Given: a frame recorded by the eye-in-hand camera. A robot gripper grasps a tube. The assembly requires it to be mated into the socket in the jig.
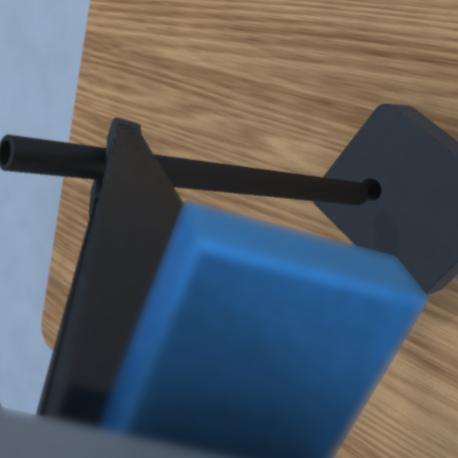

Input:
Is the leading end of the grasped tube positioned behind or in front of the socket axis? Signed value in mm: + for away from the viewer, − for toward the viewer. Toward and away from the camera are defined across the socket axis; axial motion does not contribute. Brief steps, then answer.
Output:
Tip at (357, 193), socket at (370, 189)
Gap along the axis ≈ 16.4 mm
Pushed straight in, it lands at (380, 191)
Its miss has a component of 9.6 px toward the viewer
Scale that way ≈ 2.57 px/mm
Offset = 9.6 / 2.57 = 3.7 mm
=> -3.7
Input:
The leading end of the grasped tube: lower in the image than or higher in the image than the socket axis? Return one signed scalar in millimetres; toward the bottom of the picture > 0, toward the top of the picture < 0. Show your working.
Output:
Tip at (357, 193), socket at (370, 189)
Gap along the axis ≈ 16.4 mm
Pushed straight in, it lands at (380, 191)
Its miss has a component of 2.4 px toward the bottom of the picture
Scale that way ≈ 2.67 px/mm
Offset = 2.4 / 2.67 = 0.9 mm
=> +0.9
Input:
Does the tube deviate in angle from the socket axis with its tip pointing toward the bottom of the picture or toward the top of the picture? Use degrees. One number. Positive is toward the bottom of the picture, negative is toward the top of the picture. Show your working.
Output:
Tip at (357, 193)
50 mm back along its center line: (263, 182)
If it were straight, that would be at (273, 203)
The difference has a component of 21.4 px toward the top of the picture
At about 3.27 px/mm, that's 21.4 / 3.27 = 6.5 mm
Its back end leans asin(6.5 / 50) = 7° that way, so its tip points toward the bottom of the picture
=> +7
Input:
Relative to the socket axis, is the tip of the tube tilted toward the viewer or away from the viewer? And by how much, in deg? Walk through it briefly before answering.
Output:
Tip at (357, 193)
50 mm back along its center line: (263, 182)
If it were straight, that would be at (273, 203)
The difference has a component of 8.4 px away from the viewer
At about 2.72 px/mm, that's 8.4 / 2.72 = 3.1 mm
Its back end leans asin(3.1 / 50) = 4° that way, so its tip points toward the viewer
=> Toward, 4°
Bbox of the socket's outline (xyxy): [359, 178, 381, 201]
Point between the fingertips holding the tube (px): (115, 158)
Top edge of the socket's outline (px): (368, 178)
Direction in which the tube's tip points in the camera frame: [0.81, 0.09, 0.58]
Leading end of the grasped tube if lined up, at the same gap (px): (347, 192)
